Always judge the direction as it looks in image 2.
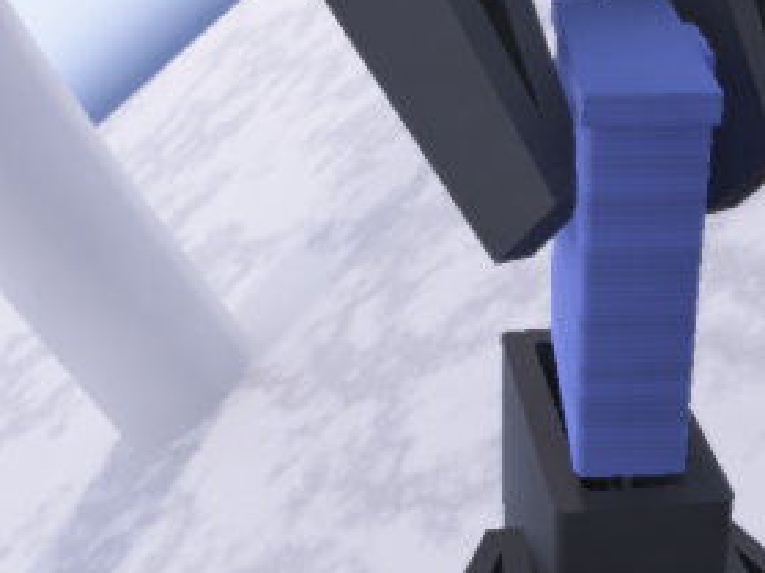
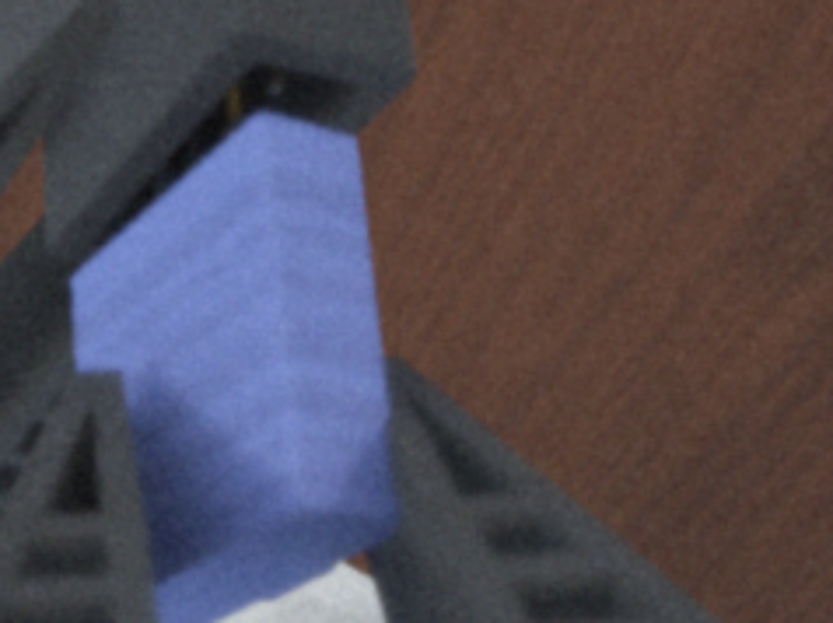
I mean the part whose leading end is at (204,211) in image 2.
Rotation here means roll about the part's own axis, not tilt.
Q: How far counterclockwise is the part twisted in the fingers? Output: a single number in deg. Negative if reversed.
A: -29
